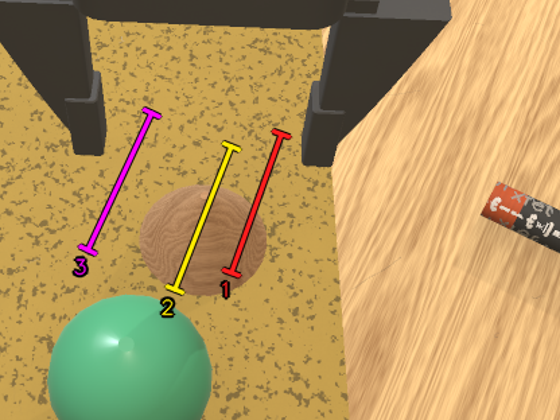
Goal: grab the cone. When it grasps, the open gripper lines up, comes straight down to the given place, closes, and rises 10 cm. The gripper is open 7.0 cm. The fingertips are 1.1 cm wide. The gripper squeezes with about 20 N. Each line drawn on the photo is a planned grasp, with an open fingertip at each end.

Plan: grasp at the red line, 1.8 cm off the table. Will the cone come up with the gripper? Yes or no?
No
